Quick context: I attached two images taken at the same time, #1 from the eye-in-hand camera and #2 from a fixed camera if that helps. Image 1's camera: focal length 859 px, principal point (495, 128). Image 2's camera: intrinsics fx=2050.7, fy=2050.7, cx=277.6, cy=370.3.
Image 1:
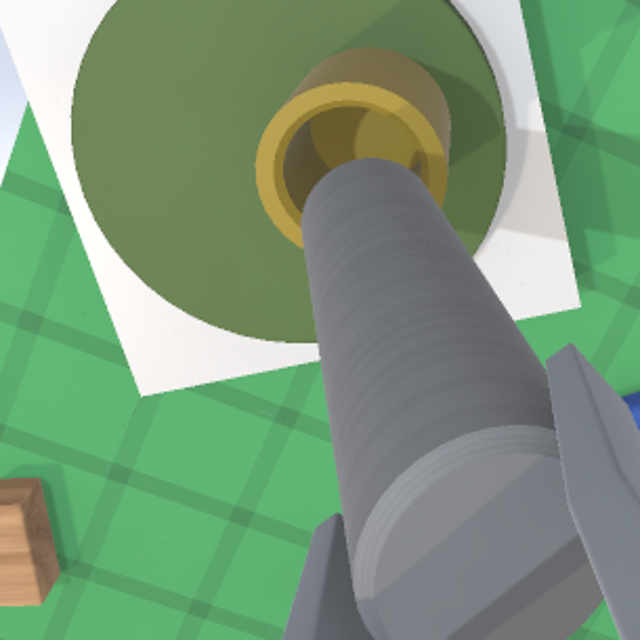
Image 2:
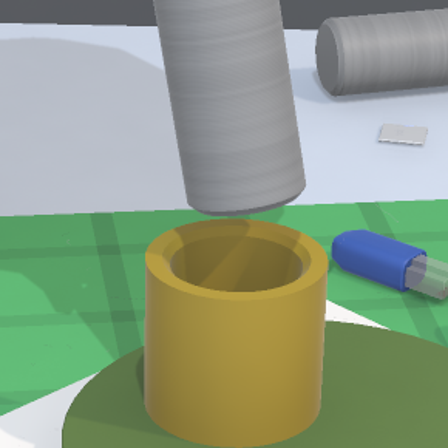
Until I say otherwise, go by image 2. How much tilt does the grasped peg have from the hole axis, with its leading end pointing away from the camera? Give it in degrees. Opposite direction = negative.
-9.3
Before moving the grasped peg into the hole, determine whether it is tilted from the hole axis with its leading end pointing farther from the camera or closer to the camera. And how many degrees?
9.3° closer
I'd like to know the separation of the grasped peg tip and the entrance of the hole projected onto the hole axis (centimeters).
1.27
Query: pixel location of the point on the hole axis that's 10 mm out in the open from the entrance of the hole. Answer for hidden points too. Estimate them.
(237, 222)
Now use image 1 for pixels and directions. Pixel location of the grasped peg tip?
(368, 219)
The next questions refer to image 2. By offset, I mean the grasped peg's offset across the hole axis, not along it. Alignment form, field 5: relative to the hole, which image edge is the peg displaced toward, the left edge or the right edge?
Right edge
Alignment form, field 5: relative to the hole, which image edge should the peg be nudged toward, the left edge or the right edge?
Left edge
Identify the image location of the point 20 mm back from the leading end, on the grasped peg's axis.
(236, 125)
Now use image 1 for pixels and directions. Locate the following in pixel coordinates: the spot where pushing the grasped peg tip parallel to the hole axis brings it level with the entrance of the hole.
(374, 200)
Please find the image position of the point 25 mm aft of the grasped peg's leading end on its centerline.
(382, 257)
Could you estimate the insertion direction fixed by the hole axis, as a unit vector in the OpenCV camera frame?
[-0.03, -0.29, 0.96]
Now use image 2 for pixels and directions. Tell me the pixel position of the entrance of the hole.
(236, 257)
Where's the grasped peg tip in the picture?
(247, 200)
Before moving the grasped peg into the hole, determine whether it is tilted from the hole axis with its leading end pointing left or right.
right
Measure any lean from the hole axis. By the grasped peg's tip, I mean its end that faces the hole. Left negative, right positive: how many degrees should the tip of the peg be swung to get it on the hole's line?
-10.4°
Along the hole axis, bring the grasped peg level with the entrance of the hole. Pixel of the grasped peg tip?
(246, 244)
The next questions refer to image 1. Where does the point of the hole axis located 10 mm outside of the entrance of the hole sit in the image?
(346, 189)
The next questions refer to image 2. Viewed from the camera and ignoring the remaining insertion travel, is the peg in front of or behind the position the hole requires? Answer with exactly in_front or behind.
behind
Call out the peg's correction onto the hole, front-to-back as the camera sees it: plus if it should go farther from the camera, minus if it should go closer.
-8.0 mm
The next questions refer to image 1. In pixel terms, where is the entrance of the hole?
(351, 175)
